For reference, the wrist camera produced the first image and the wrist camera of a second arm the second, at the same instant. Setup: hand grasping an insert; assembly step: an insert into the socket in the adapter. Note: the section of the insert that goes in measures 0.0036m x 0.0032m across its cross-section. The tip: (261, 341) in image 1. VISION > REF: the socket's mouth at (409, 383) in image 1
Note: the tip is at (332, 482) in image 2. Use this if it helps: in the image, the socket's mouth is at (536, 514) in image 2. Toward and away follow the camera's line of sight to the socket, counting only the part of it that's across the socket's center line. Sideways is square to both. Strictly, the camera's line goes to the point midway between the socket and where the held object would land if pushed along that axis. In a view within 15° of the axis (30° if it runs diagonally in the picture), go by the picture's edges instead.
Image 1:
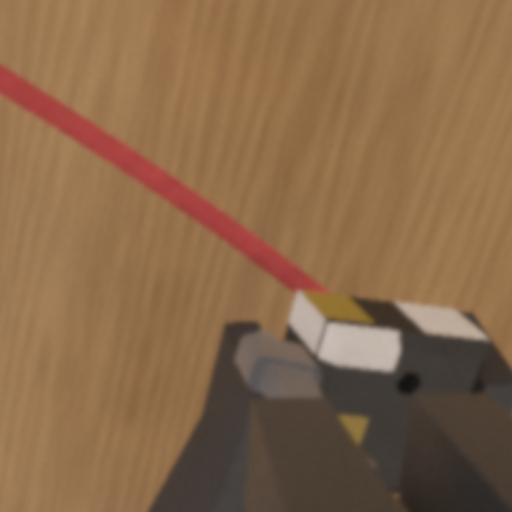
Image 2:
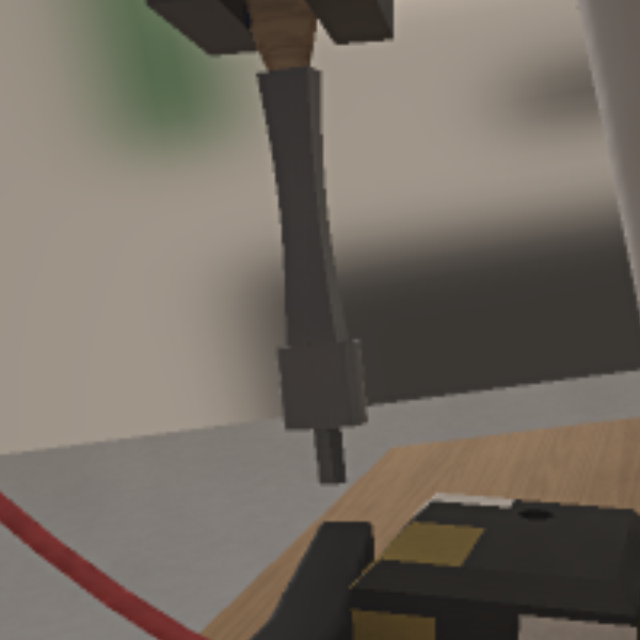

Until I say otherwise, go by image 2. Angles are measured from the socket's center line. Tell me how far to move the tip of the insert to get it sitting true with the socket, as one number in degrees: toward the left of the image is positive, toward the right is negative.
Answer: 6°

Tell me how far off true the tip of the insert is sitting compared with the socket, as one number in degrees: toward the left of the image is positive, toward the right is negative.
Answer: -6°

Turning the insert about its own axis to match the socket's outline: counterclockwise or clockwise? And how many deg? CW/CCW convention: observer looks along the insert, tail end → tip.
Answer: Can't tell exactly from this view: somewhere between 4° clockwise and 24° counterclockwise. A closer look or another angle would help.

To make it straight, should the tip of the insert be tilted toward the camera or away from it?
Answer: The tip should be tilted 6° away from the camera.

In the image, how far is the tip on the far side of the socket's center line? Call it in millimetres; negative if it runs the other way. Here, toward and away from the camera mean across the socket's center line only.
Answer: +10.3

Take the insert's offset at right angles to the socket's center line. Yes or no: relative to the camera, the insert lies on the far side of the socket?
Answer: Yes

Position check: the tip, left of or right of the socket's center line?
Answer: Left

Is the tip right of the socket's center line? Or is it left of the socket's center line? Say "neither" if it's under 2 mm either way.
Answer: Left
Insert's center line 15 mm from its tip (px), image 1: (282, 375)
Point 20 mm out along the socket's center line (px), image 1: (468, 447)
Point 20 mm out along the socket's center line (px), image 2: (543, 335)
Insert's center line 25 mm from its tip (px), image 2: (310, 271)
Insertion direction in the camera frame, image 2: [-0.03, 0.98, 0.22]
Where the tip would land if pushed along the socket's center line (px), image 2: (332, 485)
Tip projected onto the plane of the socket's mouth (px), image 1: (260, 340)
